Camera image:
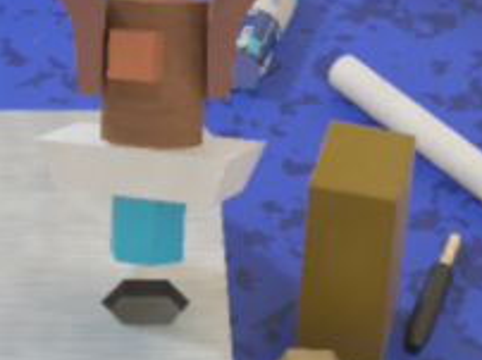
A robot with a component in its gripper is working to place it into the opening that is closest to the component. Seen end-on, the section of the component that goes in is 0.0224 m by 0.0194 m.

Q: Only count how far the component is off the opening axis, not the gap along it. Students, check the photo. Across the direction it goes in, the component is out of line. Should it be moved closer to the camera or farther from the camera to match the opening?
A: Closer
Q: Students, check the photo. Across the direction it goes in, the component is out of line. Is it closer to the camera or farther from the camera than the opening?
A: Farther
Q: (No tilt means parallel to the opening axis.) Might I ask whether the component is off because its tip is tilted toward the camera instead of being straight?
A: Yes
